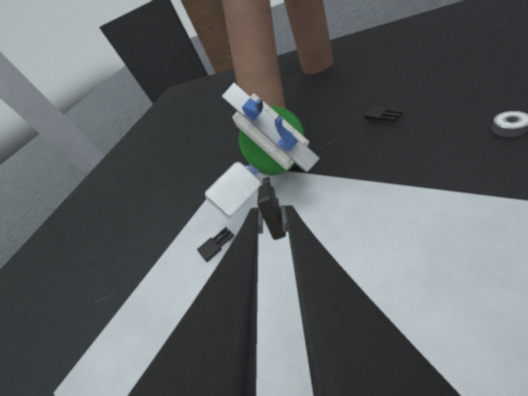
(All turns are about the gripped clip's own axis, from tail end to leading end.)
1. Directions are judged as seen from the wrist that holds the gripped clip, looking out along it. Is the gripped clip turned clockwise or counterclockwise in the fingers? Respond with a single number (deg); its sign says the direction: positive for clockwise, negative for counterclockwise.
-18
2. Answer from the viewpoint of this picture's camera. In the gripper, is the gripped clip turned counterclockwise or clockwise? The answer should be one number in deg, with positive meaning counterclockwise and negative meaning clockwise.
18
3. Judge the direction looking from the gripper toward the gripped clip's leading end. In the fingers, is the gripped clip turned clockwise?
no
